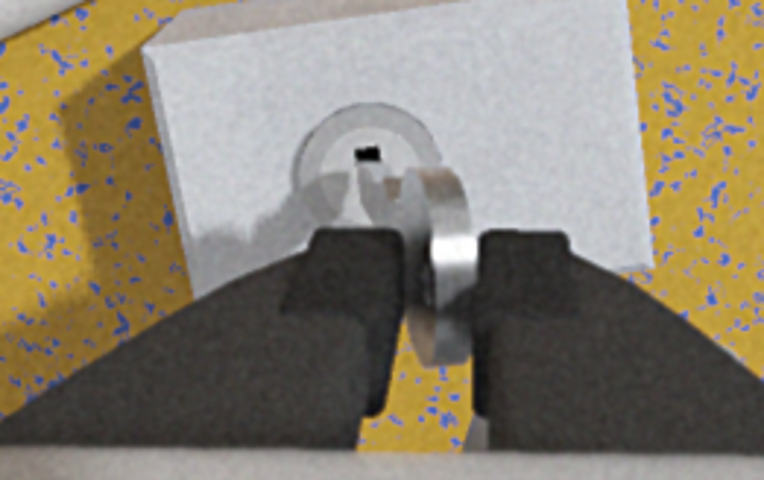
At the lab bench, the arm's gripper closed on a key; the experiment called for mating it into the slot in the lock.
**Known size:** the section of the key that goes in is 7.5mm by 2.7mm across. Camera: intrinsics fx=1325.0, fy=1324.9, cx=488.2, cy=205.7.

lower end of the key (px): (367, 170)
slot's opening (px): (371, 176)
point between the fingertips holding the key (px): (440, 273)
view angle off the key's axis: 15°
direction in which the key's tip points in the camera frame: [-0.24, -0.24, 0.94]
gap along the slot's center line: 7 mm
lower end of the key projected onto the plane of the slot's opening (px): (368, 157)
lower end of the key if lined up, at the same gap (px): (370, 190)
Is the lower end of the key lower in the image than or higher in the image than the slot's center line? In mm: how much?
higher, 3 mm
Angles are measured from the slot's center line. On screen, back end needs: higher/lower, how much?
Lower, 2°
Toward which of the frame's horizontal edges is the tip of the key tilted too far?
Toward the bottom edge
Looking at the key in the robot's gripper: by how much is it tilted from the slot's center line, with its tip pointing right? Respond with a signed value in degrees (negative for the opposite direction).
-10
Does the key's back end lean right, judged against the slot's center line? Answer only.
yes
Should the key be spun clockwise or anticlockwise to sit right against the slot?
anticlockwise
